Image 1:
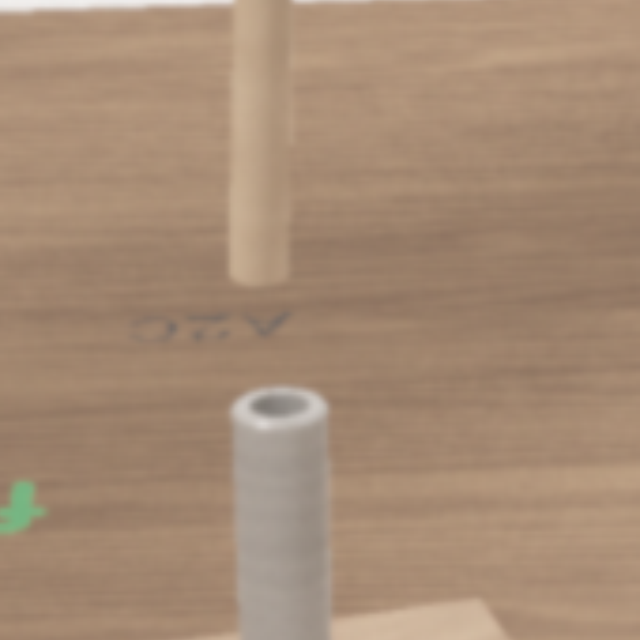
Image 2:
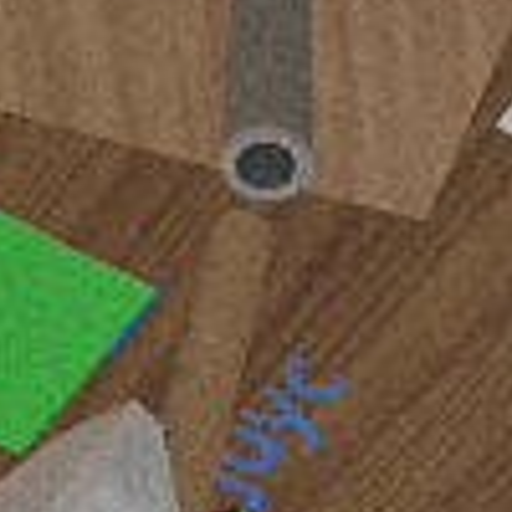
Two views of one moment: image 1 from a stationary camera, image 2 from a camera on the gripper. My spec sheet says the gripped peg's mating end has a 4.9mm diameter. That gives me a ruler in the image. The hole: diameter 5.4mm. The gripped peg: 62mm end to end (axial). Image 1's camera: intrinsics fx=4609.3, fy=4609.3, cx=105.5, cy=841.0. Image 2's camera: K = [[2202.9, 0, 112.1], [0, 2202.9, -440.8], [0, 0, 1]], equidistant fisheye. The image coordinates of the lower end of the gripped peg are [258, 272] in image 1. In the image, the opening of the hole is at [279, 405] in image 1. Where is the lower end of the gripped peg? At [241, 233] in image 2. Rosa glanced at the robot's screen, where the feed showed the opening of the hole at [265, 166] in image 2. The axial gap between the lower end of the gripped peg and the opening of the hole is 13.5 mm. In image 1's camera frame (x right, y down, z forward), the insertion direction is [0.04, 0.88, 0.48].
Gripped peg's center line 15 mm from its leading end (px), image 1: [261, 110]
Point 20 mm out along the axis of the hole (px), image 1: [273, 186]
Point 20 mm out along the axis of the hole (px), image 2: [261, 310]
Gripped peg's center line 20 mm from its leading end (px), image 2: [203, 388]
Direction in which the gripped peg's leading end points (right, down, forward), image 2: [0.19, -0.33, 0.93]
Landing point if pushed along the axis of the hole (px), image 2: [245, 140]
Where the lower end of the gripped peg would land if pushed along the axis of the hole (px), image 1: [262, 419]
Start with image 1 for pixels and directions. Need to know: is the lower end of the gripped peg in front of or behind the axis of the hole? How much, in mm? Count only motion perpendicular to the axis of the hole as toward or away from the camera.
3.0 mm in front
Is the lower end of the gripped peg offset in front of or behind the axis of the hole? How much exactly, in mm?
3.0 mm in front
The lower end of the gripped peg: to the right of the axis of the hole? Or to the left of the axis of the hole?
Left
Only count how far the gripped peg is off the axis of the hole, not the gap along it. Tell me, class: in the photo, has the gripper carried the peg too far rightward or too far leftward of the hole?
It has carried it too far leftward.
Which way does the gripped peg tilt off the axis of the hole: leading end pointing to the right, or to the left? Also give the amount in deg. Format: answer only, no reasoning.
2° left
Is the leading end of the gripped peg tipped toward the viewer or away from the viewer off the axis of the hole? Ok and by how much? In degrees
6° away
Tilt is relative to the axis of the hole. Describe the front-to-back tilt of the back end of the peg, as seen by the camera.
Leaning toward the camera
